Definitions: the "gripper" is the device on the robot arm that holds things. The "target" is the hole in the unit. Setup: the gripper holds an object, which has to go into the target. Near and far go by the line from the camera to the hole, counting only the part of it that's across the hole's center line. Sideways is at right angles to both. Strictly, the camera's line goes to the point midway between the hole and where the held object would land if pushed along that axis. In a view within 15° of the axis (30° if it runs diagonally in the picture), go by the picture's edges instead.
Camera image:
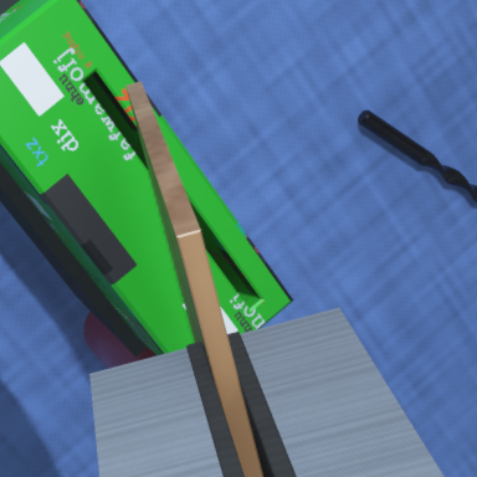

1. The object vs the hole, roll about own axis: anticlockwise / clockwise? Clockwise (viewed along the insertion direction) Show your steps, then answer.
Across its leading end, its midline runs from (165,234) to (180,230)
Matched to the hole, that would run from (166,237) to (179,228)
So it's rolled about 20° clockwise
Final answer: Clockwise

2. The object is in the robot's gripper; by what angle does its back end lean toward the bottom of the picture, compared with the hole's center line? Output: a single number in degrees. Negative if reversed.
+15

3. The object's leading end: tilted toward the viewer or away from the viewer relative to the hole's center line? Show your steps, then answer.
Leading end at (173,232)
50 mm back along its center line: (217,364)
If it were straight, that would be at (291,299)
The difference has a component of 28.6 px toward the viewer
At about 6.18 px/mm, that's 28.6 / 6.18 = 4.6 mm
Its back end leans asin(4.6 / 50) = 5° that way, so its leading end points away from the viewer
Final answer: Away

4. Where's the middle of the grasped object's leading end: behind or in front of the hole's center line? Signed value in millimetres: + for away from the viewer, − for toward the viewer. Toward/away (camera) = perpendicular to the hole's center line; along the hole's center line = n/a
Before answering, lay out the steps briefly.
Leading end at (173,232), hole at (176,195)
Gap along the axis ≈ 14.1 mm
Pushed straight in, it lands at (149,219)
Its miss has a component of 13.0 px toward the viewer
Scale that way ≈ 4.56 px/mm
Offset = 13.0 / 4.56 = 2.9 mm
Final answer: -2.9

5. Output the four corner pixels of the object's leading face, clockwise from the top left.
(125,85), (141,80), (215,363), (201,367)

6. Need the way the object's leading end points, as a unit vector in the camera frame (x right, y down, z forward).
[-0.03, -0.39, 0.92]

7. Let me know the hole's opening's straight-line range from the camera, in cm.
20.7 cm

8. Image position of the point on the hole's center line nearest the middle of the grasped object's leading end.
(202,206)
